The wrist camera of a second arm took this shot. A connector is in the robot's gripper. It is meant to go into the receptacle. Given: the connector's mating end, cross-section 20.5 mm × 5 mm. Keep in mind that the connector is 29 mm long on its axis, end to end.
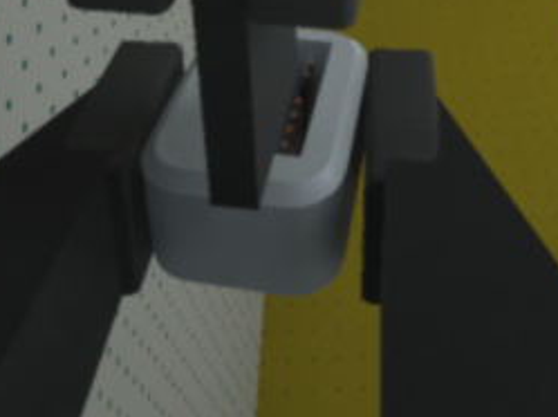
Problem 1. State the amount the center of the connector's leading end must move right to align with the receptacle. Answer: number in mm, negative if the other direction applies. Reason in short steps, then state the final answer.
Leading end at [259, 132], receptacle at [298, 91]
Gap along the axis ≈ 4.2 mm
Pushed straight in, it lands at [260, 160]
Its miss has a component of 40.0 px left
Scale that way ≈ 8.14 px/mm
Offset = 40.0 / 8.14 = 4.9 mm
=> 4.9
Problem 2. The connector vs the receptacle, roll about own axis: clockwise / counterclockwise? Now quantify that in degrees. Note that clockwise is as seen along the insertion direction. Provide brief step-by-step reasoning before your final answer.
Across its leading end, its midline runs from [238, 130] to [280, 134]
Matched to the receptacle, that would run from [238, 130] to [280, 135]
So it's rolled about 2° counterclockwise
=> Counterclockwise, 2 deg
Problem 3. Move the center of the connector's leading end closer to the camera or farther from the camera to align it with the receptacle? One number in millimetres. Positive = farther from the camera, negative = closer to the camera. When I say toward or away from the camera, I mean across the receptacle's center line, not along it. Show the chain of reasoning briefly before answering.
Leading end at [259, 132], receptacle at [298, 91]
Gap along the axis ≈ 4.2 mm
Pushed straight in, it lands at [260, 160]
Its miss has a component of 64.9 px closer to the camera
Scale that way ≈ 6.07 px/mm
Offset = 64.9 / 6.07 = 10.7 mm
=> 10.7
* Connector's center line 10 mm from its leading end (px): [255, 62]
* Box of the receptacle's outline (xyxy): [255, 38, 333, 157]
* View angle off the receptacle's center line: 48 deg
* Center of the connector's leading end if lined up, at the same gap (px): [297, 65]
